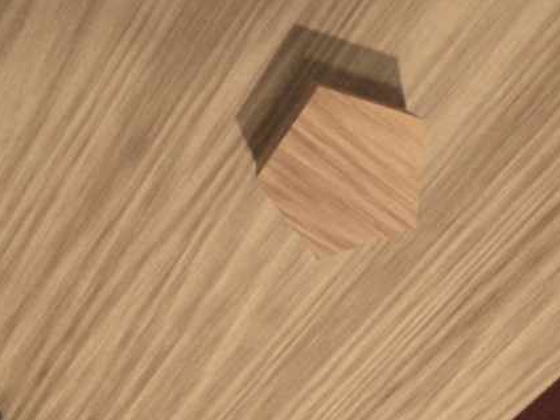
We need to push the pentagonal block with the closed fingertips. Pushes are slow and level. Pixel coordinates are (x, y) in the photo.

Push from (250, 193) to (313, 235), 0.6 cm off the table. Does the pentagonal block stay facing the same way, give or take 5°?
No.
